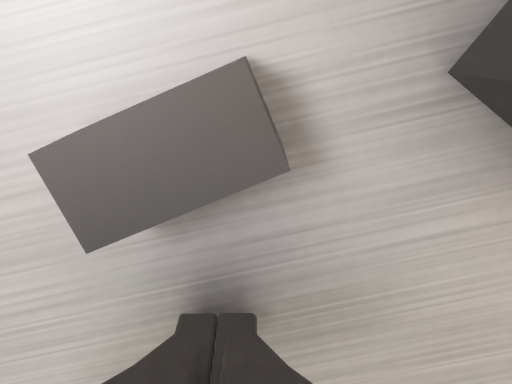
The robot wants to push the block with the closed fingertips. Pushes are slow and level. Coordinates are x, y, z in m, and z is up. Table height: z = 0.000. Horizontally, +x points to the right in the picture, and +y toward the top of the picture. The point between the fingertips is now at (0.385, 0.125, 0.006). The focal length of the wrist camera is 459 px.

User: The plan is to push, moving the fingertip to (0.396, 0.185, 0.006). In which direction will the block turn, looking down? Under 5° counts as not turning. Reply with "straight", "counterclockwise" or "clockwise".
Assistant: counterclockwise

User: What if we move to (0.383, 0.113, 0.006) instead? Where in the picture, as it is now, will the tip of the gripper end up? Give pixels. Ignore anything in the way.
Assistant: (212, 373)

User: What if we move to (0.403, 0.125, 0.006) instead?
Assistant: (284, 336)

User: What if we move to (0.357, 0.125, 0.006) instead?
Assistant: (120, 337)
